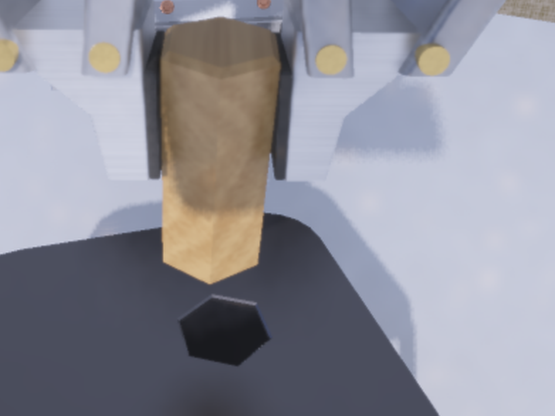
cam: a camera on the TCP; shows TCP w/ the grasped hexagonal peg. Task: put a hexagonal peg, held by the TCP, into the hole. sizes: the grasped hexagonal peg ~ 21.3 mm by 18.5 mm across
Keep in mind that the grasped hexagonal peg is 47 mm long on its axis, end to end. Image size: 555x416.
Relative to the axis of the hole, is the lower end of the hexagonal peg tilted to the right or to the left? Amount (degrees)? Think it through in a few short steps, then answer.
Lower end at (210, 247)
30 mm back along its center line: (216, 126)
If it were straight, that would be at (210, 115)
The difference has a component of 6.4 px to the right
At about 5.6 px/mm, that's 6.4 / 5.6 = 1.1 mm
Its back end leans asin(1.1 / 30) = 2° that way, so its lower end points to the left
So: 2° left

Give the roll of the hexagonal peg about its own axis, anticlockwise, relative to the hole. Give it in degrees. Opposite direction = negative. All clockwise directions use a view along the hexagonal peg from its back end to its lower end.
-15

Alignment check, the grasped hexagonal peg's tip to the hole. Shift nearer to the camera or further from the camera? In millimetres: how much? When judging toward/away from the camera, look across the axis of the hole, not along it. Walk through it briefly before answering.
Lower end at (210, 247), hole at (224, 327)
Gap along the axis ≈ 25.8 mm
Pushed straight in, it lands at (210, 339)
Its miss has a component of 11.2 px nearer to the camera
Scale that way ≈ 3.37 px/mm
Offset = 11.2 / 3.37 = 3.3 mm
So: 3.3 mm further

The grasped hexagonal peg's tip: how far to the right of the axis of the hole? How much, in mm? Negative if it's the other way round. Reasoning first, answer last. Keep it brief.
Lower end at (210, 247), hole at (224, 327)
Gap along the axis ≈ 25.8 mm
Pushed straight in, it lands at (210, 339)
Its miss has a component of 13.4 px to the left
Scale that way ≈ 4.41 px/mm
Offset = 13.4 / 4.41 = 3.0 mm
So: -3.0

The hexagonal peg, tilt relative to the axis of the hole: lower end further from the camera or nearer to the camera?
further

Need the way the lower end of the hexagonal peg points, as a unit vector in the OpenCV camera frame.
[-0.06, 0.82, 0.56]

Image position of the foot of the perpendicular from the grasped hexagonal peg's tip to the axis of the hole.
(225, 237)
